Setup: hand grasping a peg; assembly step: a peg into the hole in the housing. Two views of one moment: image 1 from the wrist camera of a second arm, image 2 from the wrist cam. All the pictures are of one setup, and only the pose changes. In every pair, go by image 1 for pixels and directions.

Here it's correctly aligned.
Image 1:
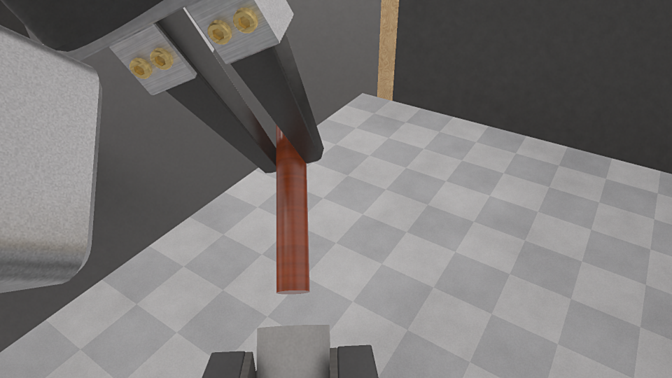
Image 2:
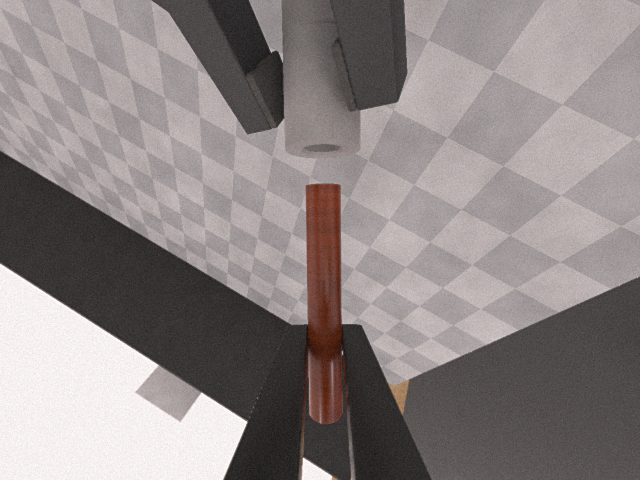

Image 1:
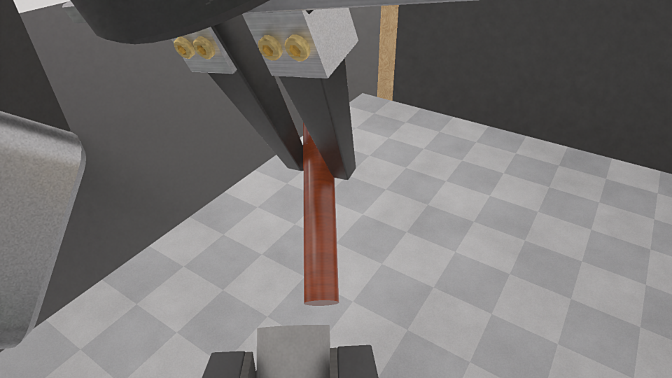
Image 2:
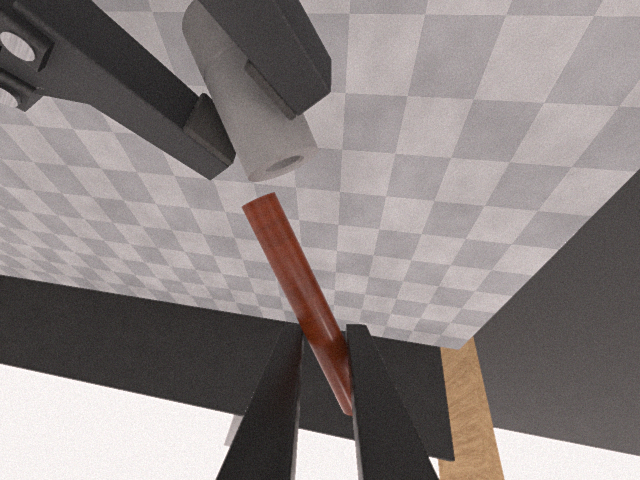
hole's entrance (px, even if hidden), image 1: (293,326)

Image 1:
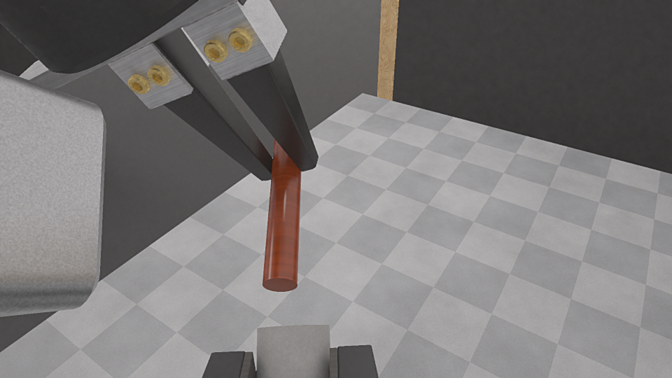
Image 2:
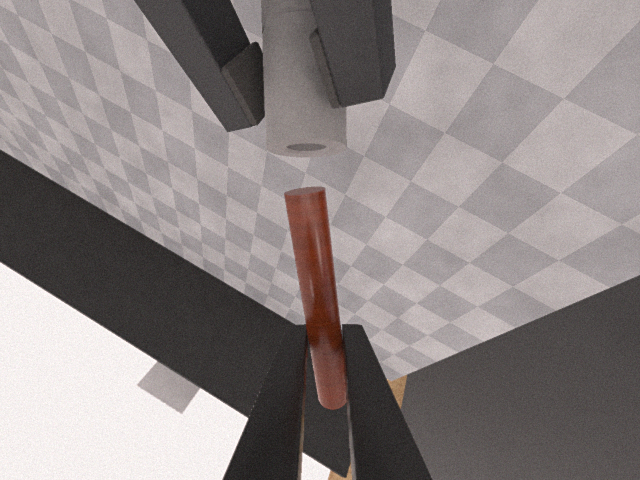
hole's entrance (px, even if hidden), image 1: (293,326)

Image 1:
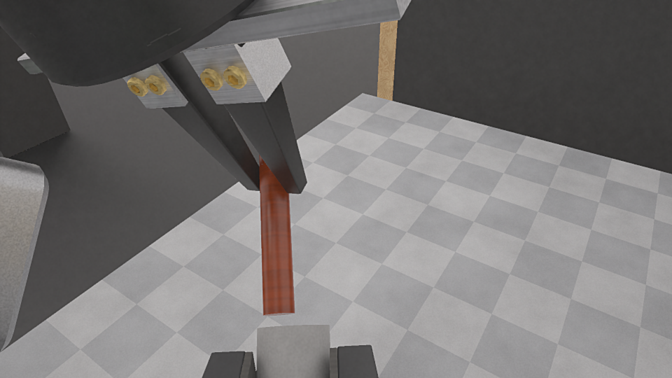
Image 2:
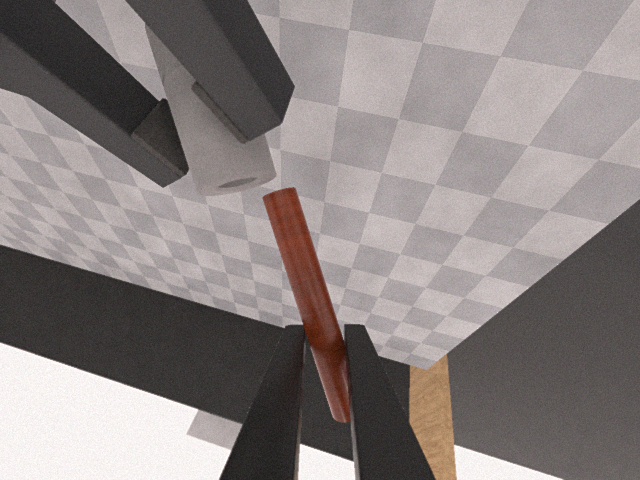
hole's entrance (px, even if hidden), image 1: (293,326)
